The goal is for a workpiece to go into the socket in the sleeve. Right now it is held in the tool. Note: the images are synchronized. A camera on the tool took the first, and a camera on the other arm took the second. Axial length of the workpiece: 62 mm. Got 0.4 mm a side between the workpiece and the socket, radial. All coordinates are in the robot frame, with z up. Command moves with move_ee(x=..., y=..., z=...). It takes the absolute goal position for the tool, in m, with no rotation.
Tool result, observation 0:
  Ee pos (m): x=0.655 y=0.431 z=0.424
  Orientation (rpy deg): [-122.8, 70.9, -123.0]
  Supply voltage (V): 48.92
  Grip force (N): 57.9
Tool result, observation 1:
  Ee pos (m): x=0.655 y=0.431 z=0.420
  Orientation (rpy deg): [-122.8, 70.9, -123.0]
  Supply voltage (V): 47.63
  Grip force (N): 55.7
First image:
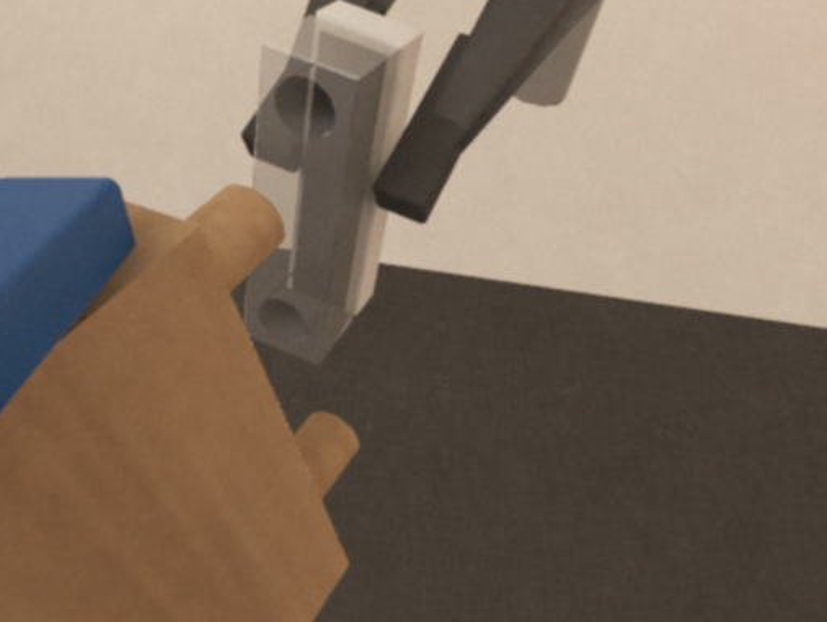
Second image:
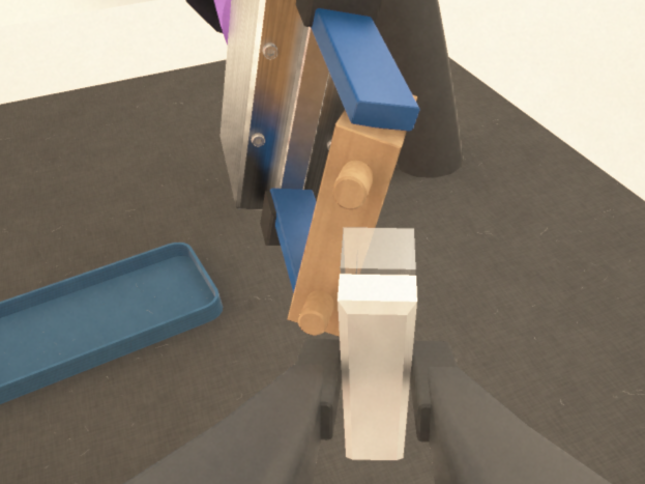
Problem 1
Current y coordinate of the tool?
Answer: 0.431 m
